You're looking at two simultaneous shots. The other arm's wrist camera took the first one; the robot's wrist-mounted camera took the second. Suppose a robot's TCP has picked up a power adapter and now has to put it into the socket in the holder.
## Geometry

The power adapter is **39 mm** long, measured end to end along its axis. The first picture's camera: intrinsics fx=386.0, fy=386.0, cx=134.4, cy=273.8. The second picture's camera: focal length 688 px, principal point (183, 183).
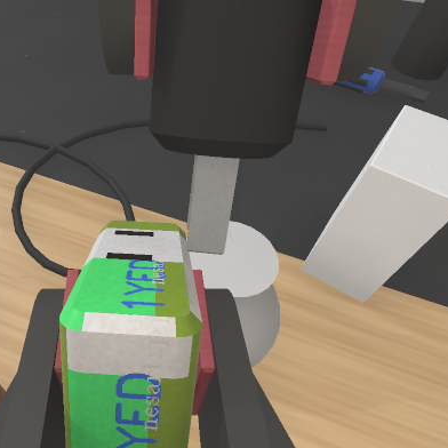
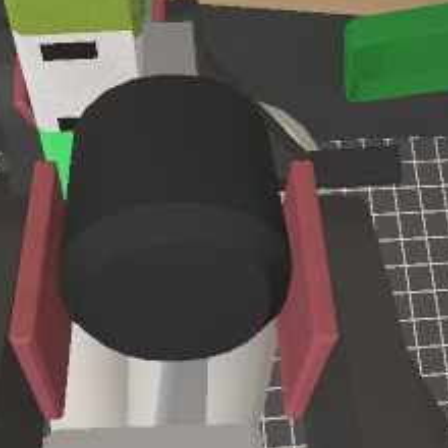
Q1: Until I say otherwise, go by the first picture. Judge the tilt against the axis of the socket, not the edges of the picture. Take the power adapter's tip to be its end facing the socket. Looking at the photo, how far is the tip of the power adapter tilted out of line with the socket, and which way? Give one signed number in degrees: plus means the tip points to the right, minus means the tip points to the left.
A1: -2°
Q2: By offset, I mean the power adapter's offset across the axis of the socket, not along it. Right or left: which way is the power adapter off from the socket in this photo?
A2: It's off to the right.
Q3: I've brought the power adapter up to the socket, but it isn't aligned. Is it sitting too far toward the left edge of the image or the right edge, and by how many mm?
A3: The right edge, 12.9 mm
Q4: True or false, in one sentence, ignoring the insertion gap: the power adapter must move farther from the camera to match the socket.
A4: False, it must not move farther from the camera.
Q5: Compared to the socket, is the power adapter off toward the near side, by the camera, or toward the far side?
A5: Toward the far side, 3.8 mm.
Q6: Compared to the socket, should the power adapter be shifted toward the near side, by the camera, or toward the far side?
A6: Toward the near side, 3.8 mm.
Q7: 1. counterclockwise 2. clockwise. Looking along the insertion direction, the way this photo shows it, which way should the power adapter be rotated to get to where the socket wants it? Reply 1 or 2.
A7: 1
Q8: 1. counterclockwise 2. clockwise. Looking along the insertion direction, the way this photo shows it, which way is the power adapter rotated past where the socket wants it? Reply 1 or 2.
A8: 2
